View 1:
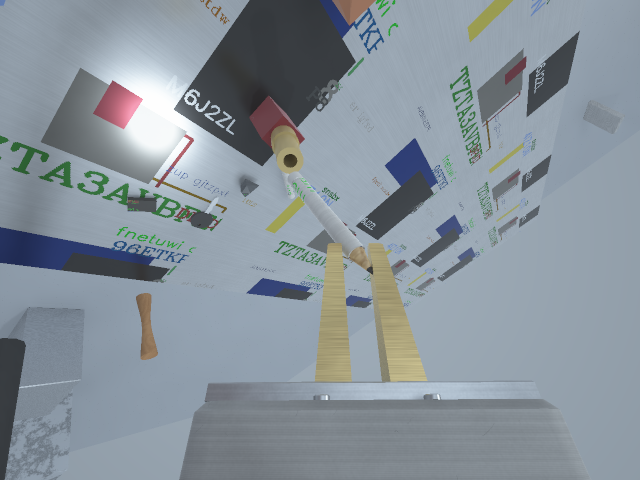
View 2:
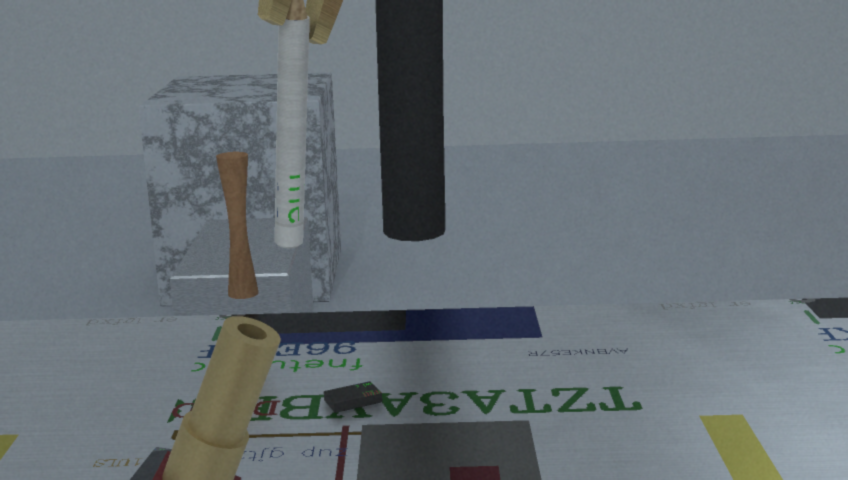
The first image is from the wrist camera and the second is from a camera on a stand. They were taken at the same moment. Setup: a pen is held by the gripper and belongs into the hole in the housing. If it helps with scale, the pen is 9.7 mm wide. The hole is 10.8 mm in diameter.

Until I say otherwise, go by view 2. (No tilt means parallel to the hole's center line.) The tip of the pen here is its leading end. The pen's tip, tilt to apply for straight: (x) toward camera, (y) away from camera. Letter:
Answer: x
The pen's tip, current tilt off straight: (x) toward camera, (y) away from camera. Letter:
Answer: y
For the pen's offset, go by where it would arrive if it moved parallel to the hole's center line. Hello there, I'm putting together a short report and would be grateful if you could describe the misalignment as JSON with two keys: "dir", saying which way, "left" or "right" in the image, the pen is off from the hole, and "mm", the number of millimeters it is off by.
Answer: {"dir": "right", "mm": 1.2}
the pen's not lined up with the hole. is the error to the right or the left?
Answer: to the right
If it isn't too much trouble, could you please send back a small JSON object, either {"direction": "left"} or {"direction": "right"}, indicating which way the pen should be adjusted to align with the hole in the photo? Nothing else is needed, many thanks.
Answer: {"direction": "left"}
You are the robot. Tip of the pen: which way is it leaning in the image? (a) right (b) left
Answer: a
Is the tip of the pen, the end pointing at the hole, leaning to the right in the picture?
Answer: Yes
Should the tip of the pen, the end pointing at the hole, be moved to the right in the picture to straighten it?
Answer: No
